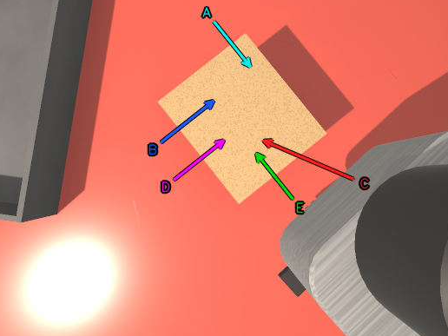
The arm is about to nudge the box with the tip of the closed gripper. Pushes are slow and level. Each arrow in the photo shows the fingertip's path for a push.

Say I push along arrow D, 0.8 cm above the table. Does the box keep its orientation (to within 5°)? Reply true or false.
true
